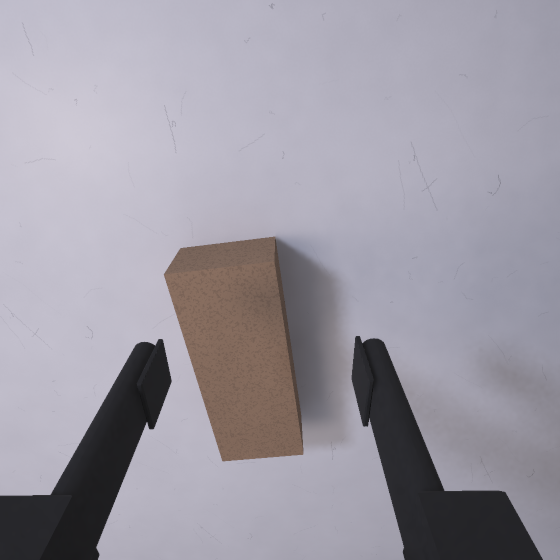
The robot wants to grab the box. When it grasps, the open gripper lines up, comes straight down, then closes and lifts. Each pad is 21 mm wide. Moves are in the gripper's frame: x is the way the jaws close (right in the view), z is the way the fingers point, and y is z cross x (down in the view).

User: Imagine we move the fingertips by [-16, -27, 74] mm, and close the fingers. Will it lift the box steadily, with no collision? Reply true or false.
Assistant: false

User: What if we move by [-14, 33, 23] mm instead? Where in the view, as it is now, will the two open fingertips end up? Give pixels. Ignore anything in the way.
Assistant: [164, 380] and [312, 378]

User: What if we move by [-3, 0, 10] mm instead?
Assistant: [167, 345] and [341, 342]

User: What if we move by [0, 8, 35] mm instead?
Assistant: [190, 326] and [339, 323]
